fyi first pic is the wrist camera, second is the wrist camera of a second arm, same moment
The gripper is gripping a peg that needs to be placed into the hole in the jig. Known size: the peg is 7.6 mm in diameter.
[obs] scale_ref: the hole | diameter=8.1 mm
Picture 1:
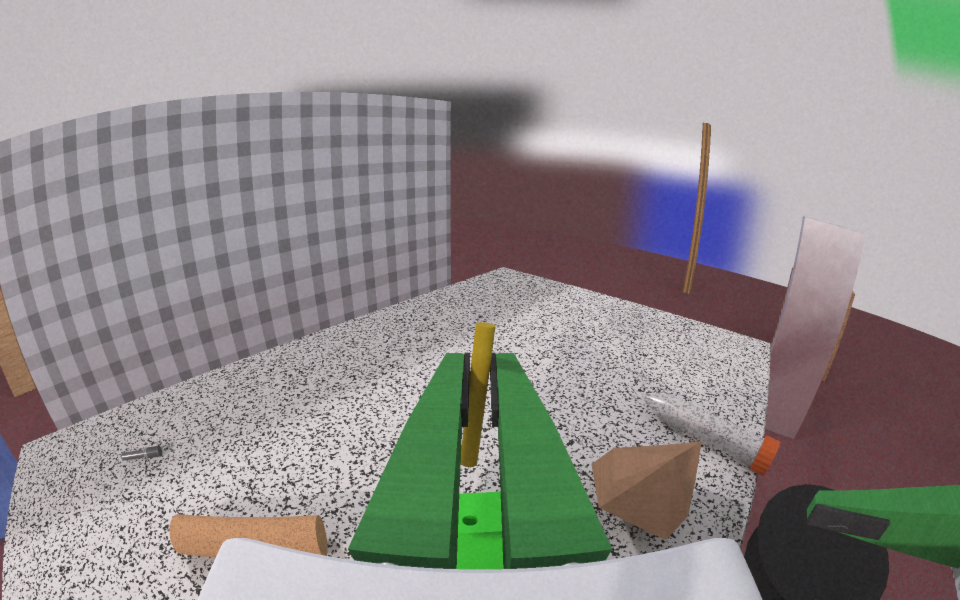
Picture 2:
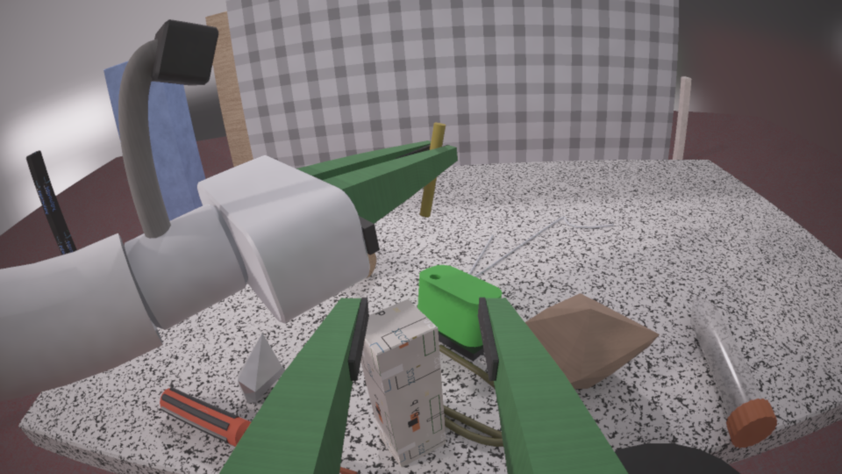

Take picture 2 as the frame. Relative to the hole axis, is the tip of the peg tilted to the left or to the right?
left
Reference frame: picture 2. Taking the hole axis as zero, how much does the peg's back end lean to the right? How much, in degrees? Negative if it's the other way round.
+6
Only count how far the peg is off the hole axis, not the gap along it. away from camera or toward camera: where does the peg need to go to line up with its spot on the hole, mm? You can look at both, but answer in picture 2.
away from camera, 9.5 mm
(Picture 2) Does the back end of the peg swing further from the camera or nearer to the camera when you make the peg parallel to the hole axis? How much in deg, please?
further, 4°
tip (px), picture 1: x=468, y=462
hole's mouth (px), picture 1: x=470, y=520
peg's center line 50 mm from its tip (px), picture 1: x=481, y=355
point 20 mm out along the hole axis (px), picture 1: x=469, y=493
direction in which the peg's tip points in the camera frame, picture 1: [-0.11, 0.98, 0.17]
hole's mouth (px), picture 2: x=435, y=276
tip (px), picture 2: x=424, y=215
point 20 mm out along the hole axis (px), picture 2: x=436, y=251
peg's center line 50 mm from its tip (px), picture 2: x=436, y=143
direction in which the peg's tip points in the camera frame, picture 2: [-0.15, 0.89, 0.43]
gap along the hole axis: 50.1 mm
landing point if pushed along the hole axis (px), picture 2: x=421, y=281
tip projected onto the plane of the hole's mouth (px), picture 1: x=470, y=538
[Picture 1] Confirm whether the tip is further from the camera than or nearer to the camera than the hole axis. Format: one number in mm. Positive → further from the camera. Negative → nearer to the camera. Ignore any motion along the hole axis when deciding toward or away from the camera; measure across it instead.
-13.7
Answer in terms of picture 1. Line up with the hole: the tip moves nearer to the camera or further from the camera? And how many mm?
further, 13.7 mm
